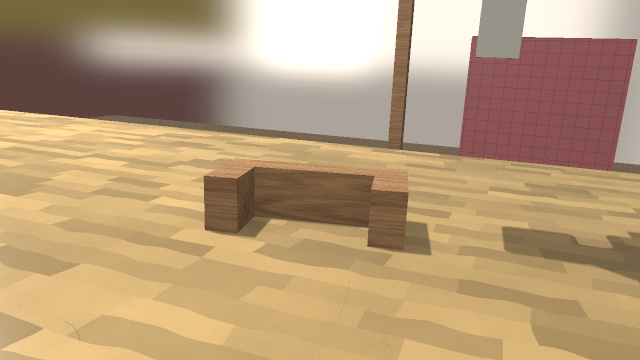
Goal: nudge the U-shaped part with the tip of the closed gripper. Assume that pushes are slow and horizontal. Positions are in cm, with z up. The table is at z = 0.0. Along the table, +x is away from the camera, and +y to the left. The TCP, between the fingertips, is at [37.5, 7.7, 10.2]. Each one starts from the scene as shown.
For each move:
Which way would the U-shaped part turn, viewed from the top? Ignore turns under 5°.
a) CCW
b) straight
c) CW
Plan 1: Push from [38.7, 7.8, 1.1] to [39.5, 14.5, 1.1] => b
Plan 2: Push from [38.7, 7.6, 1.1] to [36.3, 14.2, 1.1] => c
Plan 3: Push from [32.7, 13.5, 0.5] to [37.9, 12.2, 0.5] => a
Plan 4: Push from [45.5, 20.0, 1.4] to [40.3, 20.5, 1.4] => a
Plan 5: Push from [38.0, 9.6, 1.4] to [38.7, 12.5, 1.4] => b
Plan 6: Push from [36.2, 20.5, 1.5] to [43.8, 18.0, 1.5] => c
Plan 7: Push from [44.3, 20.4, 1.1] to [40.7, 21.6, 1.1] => a
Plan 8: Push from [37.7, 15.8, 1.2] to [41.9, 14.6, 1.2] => a
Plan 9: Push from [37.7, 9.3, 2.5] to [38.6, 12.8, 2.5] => b
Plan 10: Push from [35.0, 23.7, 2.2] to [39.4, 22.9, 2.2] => c
